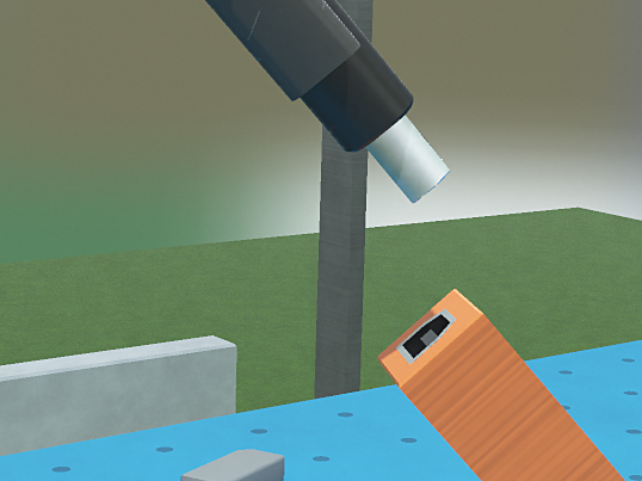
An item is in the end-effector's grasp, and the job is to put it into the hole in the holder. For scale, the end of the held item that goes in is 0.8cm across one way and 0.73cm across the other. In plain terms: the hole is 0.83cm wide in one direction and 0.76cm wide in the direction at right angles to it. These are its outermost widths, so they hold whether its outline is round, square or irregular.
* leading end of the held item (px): (428, 181)
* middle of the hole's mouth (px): (426, 335)
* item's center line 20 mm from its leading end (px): (344, 80)
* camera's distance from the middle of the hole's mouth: 24.6 cm
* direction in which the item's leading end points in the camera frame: [0.58, 0.73, 0.36]
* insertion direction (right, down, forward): [0.60, 0.74, 0.29]

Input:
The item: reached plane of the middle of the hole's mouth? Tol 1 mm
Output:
no
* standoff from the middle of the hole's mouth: 18 mm
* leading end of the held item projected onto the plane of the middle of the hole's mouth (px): (502, 270)
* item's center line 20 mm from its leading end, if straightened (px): (342, 79)

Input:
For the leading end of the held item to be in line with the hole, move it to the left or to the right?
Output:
left

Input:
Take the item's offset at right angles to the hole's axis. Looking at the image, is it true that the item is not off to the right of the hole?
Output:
No

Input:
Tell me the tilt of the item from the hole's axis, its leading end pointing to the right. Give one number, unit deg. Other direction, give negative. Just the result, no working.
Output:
0

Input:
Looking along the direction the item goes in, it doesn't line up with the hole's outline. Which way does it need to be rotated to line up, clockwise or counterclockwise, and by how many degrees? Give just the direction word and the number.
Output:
counterclockwise 6

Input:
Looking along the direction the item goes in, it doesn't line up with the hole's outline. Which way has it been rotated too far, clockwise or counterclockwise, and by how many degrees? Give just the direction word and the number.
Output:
clockwise 6

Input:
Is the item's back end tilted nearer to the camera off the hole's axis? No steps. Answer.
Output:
yes

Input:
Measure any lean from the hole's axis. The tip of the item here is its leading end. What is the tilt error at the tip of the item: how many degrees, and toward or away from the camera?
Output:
4° away from the camera
